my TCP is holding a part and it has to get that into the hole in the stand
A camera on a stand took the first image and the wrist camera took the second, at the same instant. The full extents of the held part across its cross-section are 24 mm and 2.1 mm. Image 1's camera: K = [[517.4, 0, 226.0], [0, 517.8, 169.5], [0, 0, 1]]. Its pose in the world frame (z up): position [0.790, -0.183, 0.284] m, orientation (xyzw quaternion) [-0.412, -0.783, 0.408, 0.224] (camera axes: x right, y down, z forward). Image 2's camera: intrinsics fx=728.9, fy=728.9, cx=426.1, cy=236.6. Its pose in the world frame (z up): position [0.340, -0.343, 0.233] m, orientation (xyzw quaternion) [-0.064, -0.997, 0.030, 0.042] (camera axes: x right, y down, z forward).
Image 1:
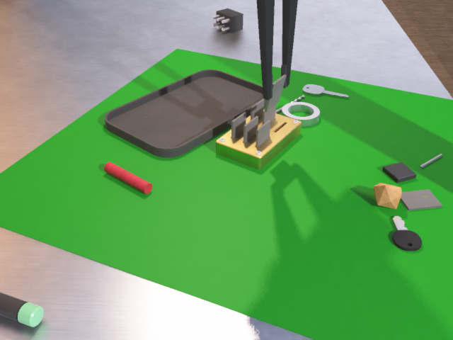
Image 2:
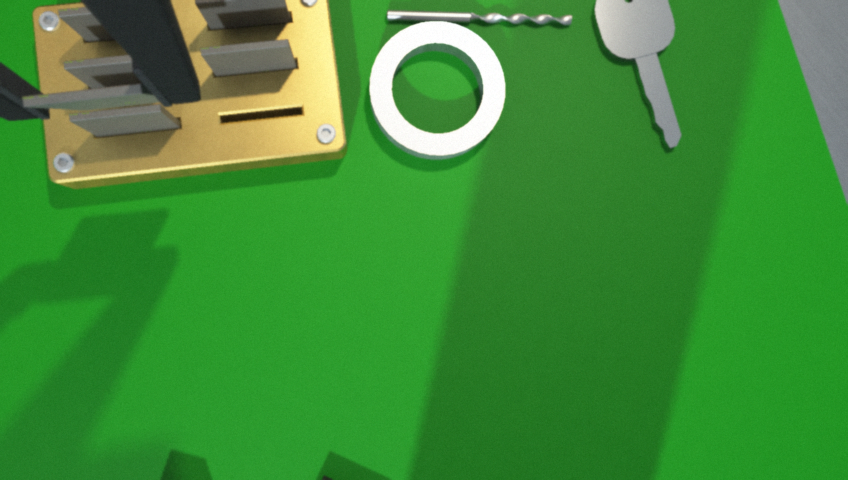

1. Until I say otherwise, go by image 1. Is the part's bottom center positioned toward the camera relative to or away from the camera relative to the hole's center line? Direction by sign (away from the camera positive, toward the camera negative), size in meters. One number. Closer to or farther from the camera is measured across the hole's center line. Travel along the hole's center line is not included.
-0.0245
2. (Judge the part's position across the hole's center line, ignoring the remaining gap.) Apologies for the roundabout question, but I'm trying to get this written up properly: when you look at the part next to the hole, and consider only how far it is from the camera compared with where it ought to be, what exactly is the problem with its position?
It's too close to the camera
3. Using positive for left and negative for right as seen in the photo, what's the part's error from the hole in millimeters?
+10.3 mm
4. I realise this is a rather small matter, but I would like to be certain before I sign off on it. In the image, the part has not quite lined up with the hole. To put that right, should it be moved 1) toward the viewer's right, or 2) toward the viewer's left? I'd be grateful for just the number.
1
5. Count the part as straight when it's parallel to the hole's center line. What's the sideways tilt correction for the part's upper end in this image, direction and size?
Left, 10°
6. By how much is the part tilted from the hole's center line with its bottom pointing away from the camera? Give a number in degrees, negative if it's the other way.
+8
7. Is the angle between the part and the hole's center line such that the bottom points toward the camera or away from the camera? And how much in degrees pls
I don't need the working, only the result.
8° away
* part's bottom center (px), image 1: (271, 106)
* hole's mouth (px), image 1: (280, 127)
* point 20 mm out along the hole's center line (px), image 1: (281, 110)
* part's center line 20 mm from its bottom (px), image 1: (276, 89)
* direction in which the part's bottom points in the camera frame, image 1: [-0.17, 0.72, 0.68]
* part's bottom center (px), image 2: (133, 100)
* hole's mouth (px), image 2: (261, 114)
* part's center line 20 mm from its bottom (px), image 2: (103, 97)
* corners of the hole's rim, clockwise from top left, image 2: (219, 114), (301, 105), (302, 114), (220, 123)
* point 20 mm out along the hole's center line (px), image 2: (250, 97)
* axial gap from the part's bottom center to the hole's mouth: 0.0357 m
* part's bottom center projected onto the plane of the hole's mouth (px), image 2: (172, 131)
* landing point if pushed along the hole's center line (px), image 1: (269, 138)
